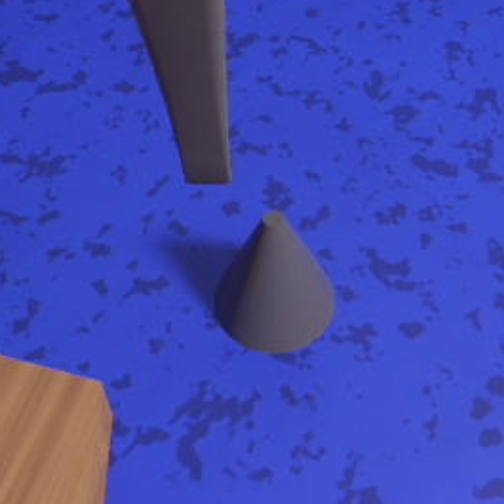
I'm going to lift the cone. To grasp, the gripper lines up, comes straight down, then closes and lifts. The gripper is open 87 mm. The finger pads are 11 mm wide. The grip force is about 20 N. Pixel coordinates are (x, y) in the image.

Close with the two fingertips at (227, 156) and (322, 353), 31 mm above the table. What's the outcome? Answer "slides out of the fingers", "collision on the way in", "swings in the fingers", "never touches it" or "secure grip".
secure grip
